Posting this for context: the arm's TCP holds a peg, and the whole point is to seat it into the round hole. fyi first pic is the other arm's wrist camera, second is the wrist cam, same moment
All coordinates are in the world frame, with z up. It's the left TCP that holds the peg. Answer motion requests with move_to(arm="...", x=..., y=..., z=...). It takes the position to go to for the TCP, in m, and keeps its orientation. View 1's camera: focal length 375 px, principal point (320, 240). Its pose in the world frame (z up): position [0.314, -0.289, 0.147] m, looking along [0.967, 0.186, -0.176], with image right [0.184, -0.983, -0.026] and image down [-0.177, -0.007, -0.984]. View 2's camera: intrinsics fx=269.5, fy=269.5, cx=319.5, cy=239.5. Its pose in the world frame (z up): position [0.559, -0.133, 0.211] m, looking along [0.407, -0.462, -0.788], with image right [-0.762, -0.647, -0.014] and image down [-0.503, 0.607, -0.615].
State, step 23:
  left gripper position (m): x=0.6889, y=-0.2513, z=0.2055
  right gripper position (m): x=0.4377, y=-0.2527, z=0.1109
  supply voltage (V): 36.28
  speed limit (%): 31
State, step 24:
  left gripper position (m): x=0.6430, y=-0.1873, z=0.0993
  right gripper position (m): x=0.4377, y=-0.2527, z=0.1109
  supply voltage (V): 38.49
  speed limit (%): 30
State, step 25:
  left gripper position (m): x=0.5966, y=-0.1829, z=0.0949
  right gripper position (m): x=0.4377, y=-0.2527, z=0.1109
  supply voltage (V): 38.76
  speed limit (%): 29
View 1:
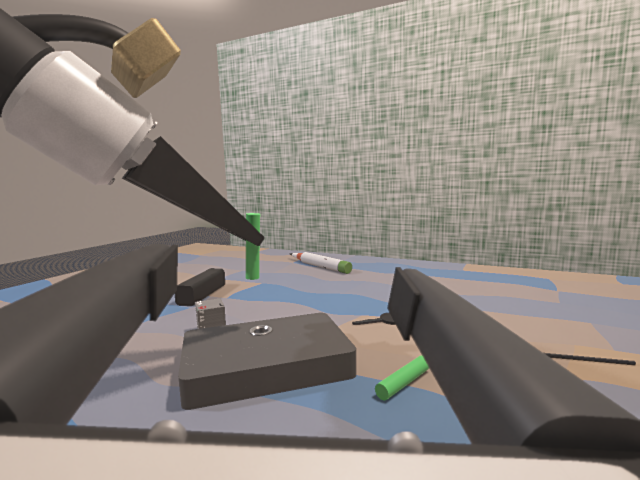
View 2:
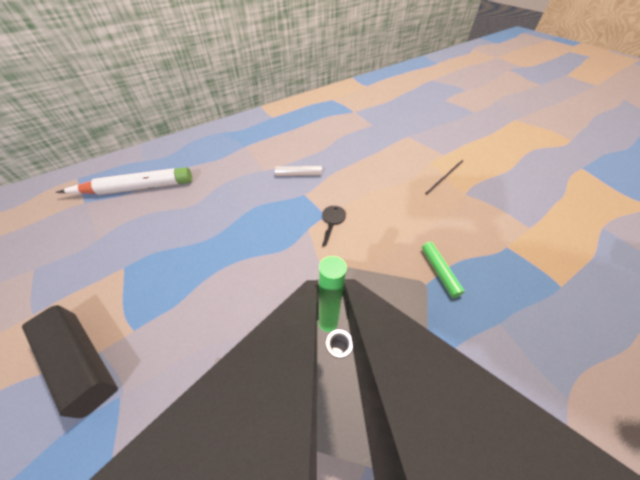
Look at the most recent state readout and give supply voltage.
38.76 V
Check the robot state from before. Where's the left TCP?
x=0.5966, y=-0.1829, z=0.0949
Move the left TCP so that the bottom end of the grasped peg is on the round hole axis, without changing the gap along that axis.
move_to(arm="left", x=0.5915, y=-0.1895, z=0.0949)
